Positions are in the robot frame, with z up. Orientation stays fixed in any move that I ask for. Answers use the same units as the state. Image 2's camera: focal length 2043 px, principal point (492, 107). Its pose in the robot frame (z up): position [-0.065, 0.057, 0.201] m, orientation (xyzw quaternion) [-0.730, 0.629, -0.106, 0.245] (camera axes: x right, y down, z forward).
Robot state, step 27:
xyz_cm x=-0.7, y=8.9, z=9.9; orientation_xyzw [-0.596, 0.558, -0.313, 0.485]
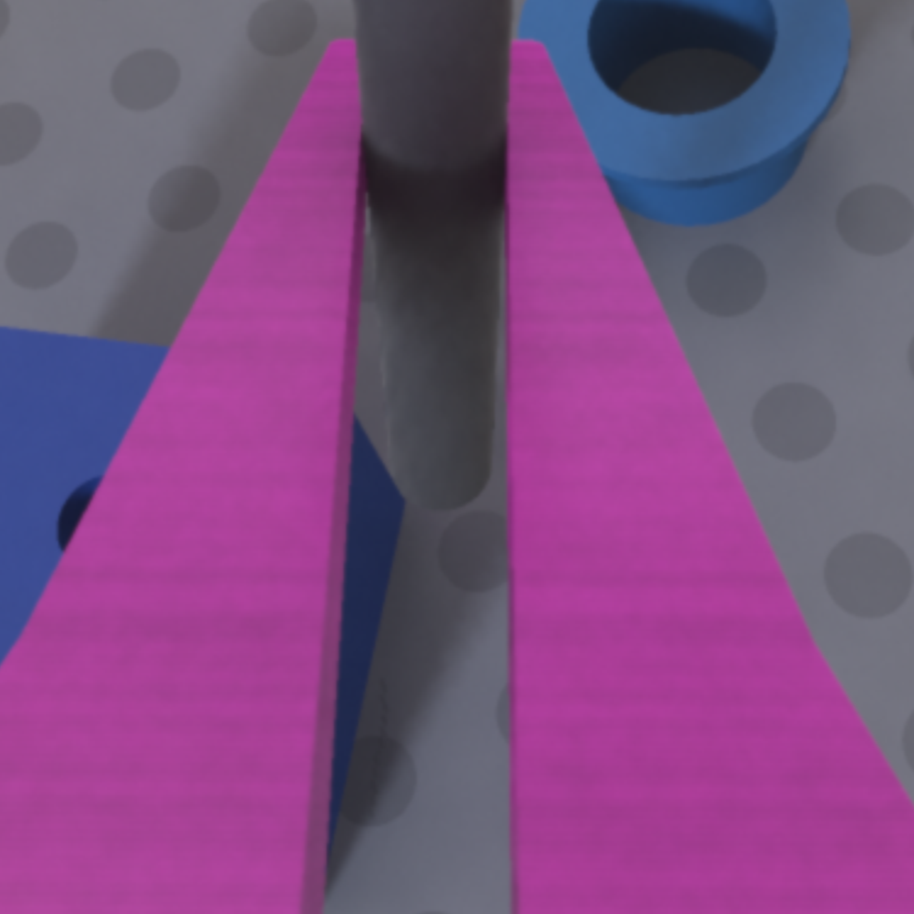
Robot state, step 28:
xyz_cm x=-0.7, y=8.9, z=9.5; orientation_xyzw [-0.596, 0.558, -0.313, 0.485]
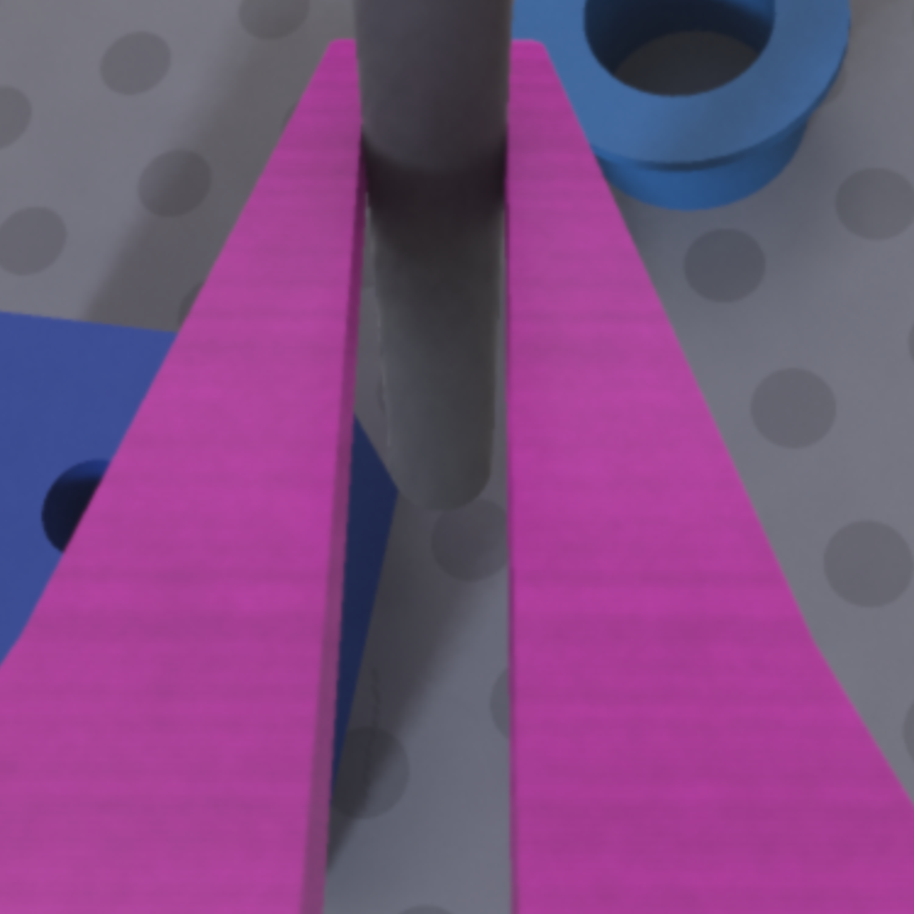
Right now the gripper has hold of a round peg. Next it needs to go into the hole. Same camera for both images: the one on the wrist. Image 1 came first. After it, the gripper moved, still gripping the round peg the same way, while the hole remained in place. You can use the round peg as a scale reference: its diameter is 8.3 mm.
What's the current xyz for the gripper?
x=-0.7, y=8.9, z=9.5

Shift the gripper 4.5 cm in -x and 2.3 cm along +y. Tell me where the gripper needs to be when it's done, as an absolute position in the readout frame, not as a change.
x=-5.2, y=11.2, z=9.5

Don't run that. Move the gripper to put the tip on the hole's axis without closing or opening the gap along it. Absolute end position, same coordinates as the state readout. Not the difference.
x=-1.4, y=11.8, z=9.5
